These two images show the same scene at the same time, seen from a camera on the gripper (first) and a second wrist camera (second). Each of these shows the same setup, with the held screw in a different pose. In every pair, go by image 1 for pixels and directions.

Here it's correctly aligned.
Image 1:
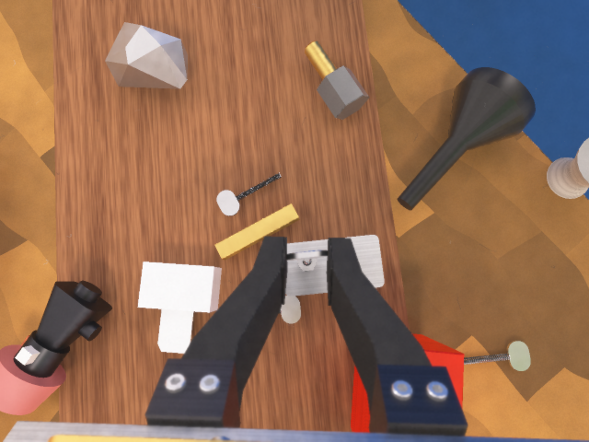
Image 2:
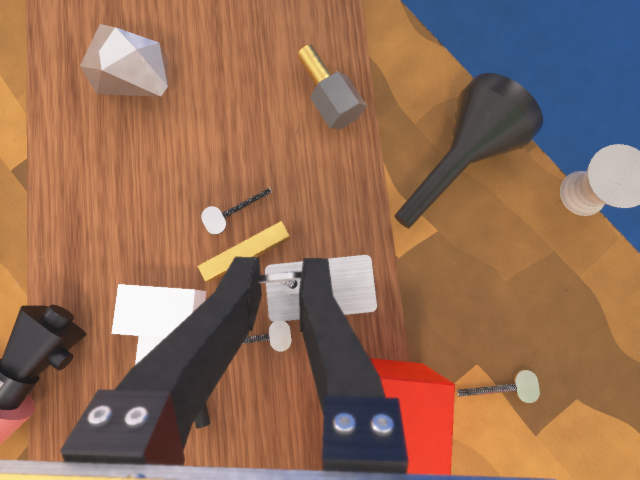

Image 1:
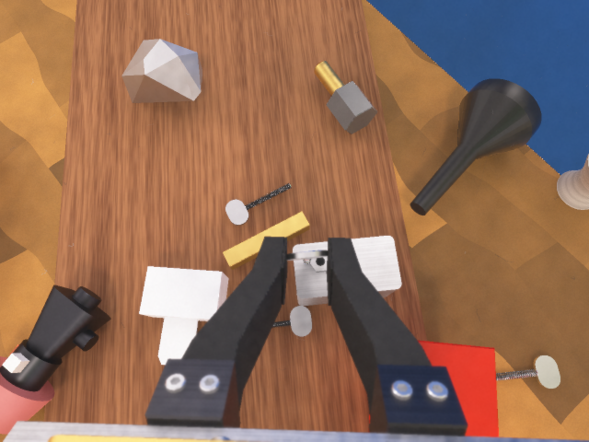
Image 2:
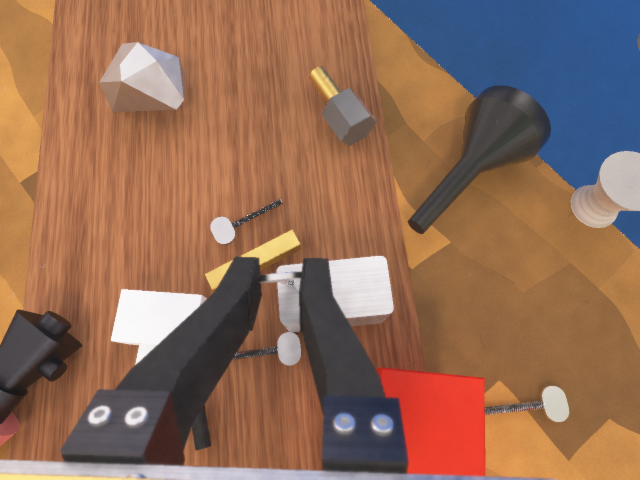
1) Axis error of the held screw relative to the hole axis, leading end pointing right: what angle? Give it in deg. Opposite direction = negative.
1

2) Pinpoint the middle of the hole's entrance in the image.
(320, 261)

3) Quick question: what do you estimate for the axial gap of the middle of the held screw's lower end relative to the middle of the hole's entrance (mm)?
2.6

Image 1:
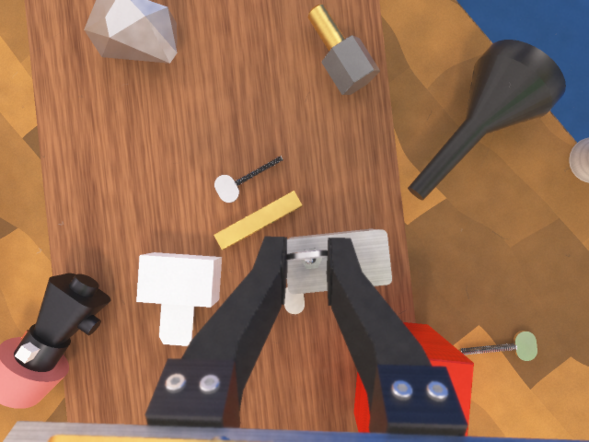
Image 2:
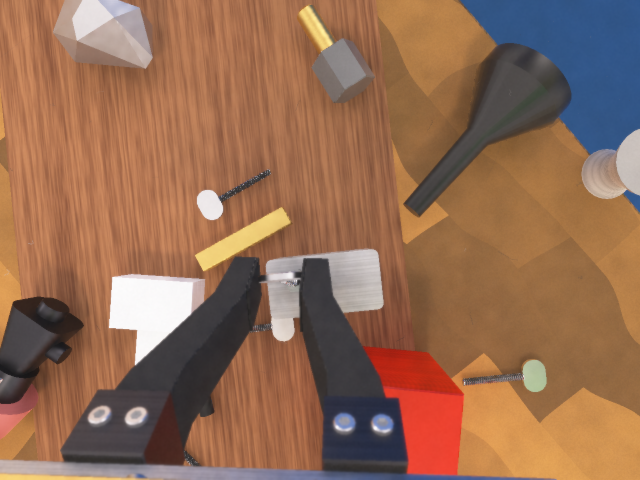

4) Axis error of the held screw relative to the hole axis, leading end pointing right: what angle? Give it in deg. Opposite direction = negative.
1

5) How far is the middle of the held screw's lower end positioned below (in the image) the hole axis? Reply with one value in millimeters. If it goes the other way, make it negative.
0.5

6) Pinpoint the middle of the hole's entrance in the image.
(311, 258)

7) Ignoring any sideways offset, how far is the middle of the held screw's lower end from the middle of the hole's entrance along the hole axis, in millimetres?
Unclear from this far: roughly 0 to 18 mm. A closer look would settle it.

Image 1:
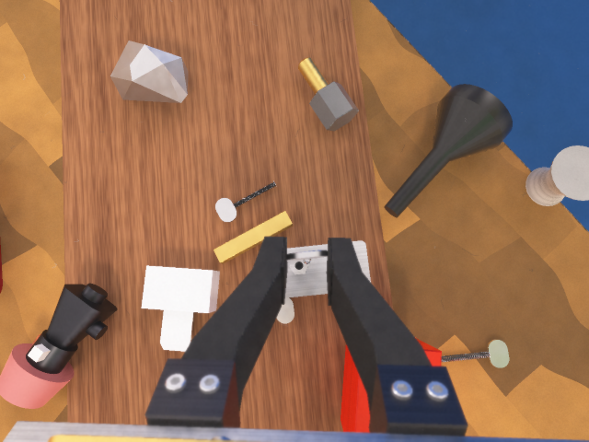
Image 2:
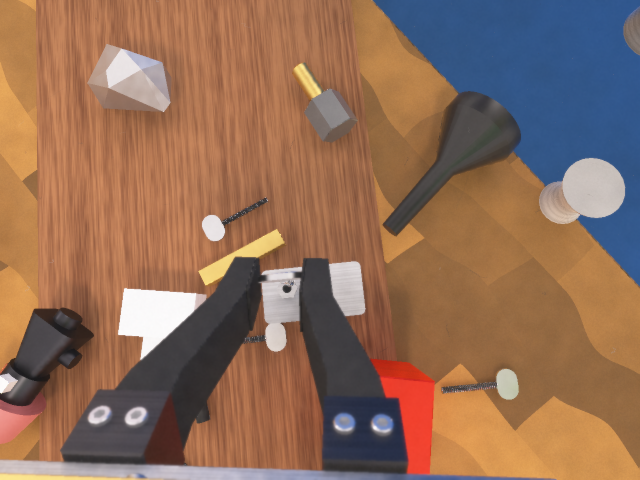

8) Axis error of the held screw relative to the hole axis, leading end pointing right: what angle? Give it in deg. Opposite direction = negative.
0

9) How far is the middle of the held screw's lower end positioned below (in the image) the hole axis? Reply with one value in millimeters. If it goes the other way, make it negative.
-1.5

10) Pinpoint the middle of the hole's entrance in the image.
(299, 265)

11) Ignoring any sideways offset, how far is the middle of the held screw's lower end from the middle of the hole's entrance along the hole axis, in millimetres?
Unclear from this far: roughly 23 to 47 mm. A closer look would settle it.
